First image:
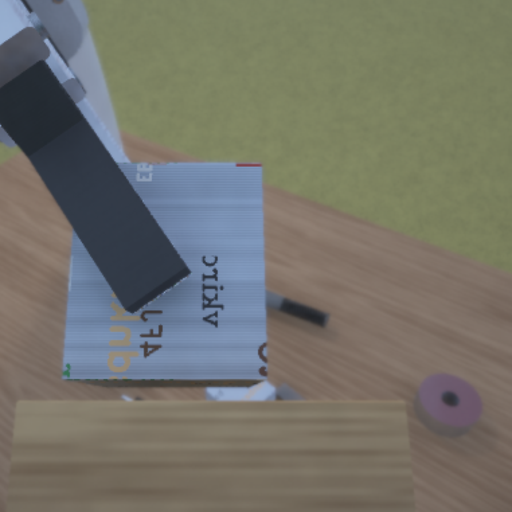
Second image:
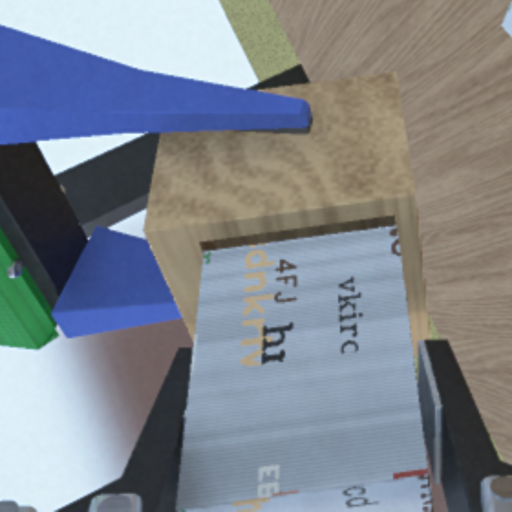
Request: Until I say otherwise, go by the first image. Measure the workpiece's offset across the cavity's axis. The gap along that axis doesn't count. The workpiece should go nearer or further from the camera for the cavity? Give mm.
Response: Nearer, 1.3 mm.
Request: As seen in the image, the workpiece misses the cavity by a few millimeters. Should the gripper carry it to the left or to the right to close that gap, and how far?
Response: To the right, 3.1 mm
